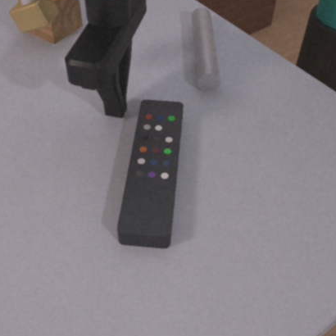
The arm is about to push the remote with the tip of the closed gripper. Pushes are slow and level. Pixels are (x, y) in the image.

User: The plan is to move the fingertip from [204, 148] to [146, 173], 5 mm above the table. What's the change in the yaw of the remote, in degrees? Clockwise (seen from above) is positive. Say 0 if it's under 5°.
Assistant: 0
